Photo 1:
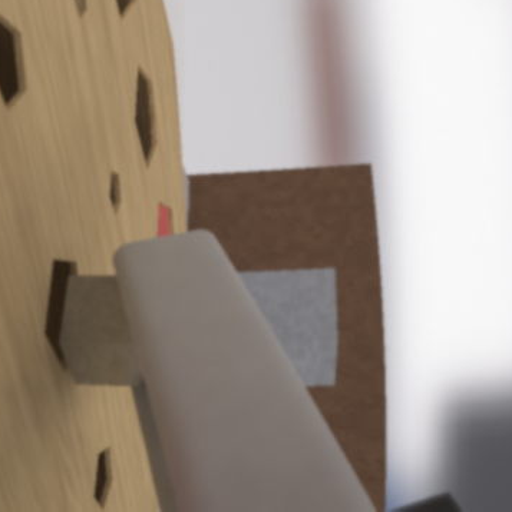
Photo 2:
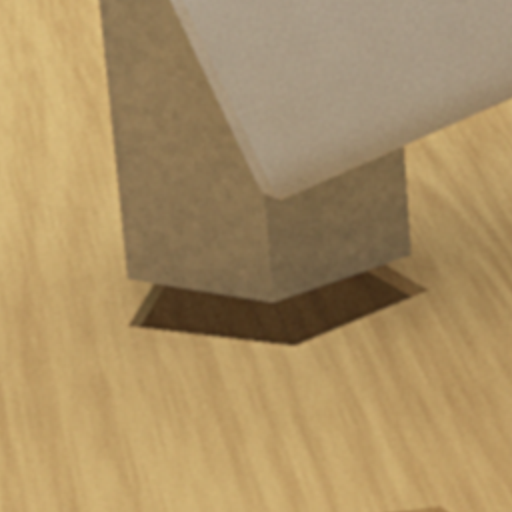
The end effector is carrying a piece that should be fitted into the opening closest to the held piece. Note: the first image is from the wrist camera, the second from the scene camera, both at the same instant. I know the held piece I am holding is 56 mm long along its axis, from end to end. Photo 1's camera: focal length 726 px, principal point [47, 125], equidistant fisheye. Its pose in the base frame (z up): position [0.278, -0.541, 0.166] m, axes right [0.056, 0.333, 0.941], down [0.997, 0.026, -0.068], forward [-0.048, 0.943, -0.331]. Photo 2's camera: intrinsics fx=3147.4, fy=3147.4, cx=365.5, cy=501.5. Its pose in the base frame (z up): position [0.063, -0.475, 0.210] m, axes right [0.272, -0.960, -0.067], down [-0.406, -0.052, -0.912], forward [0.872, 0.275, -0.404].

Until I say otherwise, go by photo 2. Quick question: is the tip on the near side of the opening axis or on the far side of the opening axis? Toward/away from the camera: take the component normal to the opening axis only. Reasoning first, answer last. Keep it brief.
Photo 2: tip at [267, 251], opening at [272, 291]
Photo 1: tip at [77, 326], opening at [65, 310]
Let g be the gap along the axis, d the offset away from photo 2's camera, and s the offset to the right in photo 2
s ≈ -0.1 mm
In photo 2 it looks 3.6 mm out along the axis: 0.94 g + 0.34 d = 3.6
In photo 1 it looks 3.5 mm across the axis (down is positive): 0.85 d + 0.52 s = 3.5
Solving: g = 2.3 mm, d = 4.2 mm
Answer: far side

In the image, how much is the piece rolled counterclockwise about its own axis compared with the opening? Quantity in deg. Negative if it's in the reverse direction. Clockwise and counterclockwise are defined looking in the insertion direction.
-6

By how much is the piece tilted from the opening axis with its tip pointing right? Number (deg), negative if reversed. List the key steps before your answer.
Tip at [267, 251]
10 mm back along its center line: [258, 144]
If it were straight, that would be at [258, 144]
The difference has a component of 0.0 px right
At about 11.32 px/mm, that's 0.0 / 11.32 = 0.0 mm
Its rear end leans asin(0.0 / 10) = 0° that way
Answer: 0
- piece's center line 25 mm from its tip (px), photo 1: [188, 326]
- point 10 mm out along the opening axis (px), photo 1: [108, 311]
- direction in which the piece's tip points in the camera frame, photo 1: [-0.94, 0.07, 0.33]
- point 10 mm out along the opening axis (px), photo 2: [263, 184]
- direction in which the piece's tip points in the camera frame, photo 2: [0.07, 0.91, 0.40]
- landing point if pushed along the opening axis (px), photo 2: [270, 276]
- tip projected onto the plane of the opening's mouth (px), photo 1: [68, 326]
